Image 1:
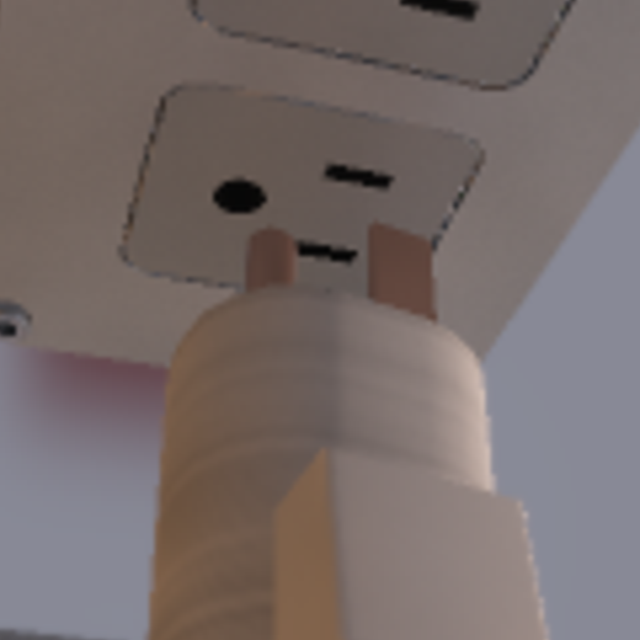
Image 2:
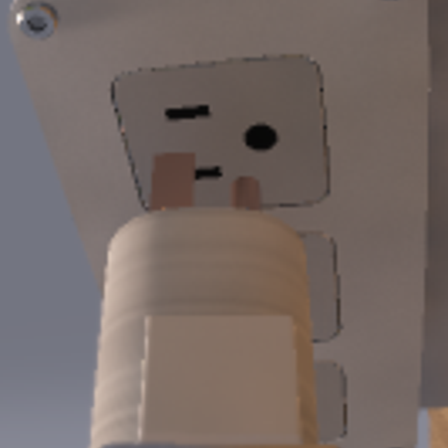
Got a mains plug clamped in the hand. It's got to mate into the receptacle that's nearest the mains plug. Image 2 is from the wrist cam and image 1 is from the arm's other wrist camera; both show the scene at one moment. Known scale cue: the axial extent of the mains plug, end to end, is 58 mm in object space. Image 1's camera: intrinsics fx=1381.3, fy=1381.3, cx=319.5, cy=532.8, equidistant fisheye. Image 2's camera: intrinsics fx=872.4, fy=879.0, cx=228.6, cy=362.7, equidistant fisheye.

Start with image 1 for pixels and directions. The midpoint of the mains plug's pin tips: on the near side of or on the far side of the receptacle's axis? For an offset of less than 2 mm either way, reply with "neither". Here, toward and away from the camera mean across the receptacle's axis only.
neither
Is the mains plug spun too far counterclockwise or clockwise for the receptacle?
Clockwise
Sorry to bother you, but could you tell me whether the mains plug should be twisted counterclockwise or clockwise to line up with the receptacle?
Counterclockwise
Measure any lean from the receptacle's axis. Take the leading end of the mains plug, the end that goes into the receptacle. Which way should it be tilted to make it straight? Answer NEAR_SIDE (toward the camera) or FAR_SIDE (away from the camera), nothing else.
NEAR_SIDE
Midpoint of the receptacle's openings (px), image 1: (293, 207)
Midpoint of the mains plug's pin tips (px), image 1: (324, 258)
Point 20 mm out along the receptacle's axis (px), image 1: (292, 362)
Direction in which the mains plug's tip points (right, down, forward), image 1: [0.00, -0.84, 0.55]
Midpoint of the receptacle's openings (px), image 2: (224, 141)
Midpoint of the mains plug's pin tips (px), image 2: (208, 184)
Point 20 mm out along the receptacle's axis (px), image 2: (219, 223)
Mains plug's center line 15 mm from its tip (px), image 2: (207, 256)
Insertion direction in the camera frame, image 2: [0.03, -0.79, 0.62]
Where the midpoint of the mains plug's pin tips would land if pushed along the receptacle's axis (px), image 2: (210, 152)
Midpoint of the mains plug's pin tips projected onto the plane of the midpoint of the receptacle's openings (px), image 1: (324, 198)
